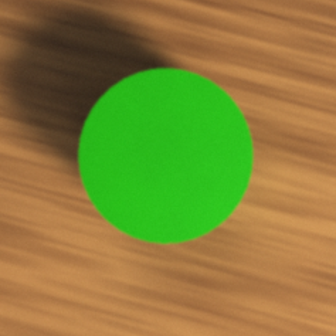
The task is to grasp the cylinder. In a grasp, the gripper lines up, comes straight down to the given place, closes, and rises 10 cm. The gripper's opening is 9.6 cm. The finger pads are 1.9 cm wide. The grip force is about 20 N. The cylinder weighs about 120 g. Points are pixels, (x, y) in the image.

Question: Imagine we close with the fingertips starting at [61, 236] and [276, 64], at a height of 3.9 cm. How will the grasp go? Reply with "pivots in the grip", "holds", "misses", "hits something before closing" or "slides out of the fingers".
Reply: holds
